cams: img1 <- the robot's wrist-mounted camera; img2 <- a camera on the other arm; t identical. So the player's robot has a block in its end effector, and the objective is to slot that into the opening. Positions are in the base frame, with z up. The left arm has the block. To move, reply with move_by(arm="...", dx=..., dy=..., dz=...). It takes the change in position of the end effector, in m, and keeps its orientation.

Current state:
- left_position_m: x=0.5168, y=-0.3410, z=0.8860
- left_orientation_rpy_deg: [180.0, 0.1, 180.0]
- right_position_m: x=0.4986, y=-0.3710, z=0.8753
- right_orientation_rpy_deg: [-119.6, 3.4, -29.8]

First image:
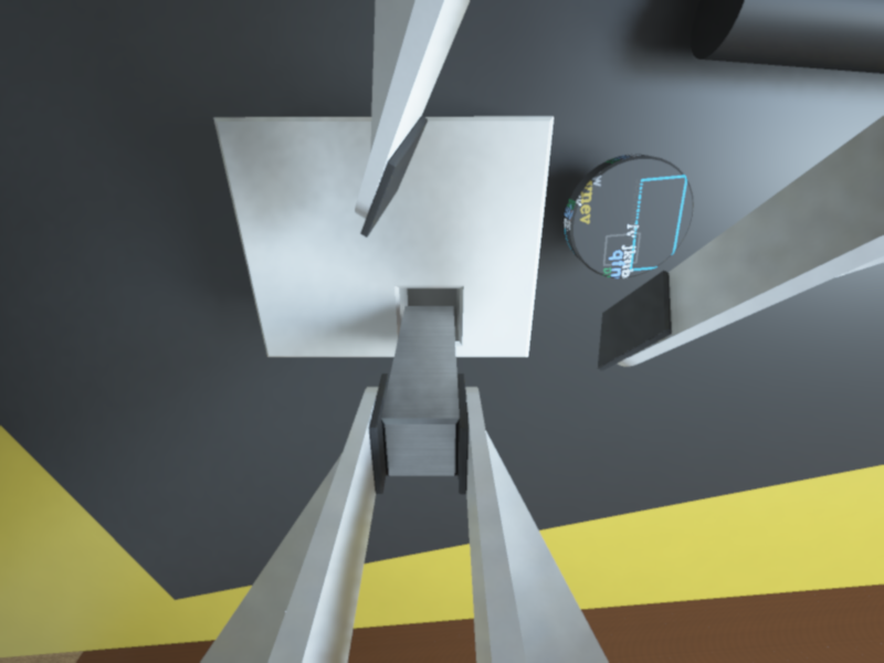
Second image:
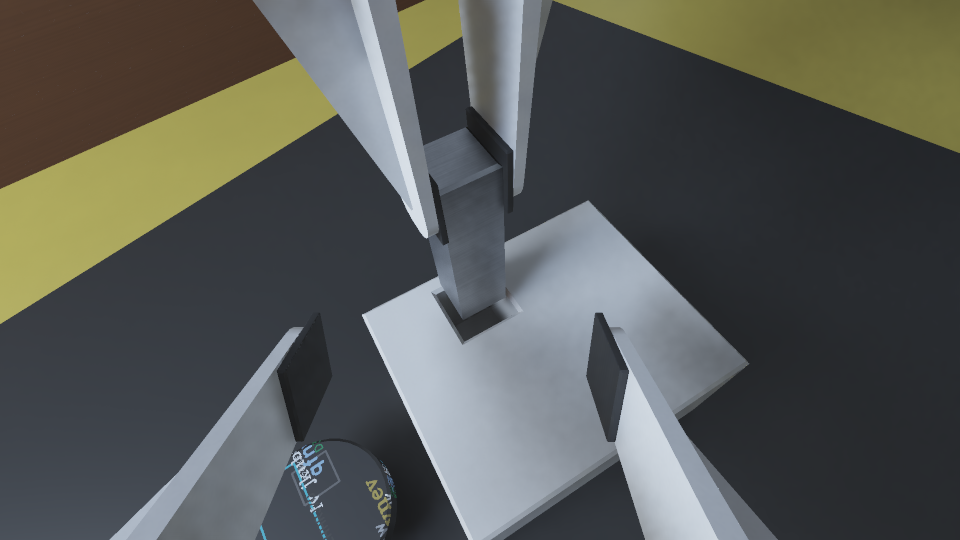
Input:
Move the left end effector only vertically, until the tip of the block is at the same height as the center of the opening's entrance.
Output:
move_by(arm="left", dx=0.0000, dy=0.0000, dz=-0.0043)
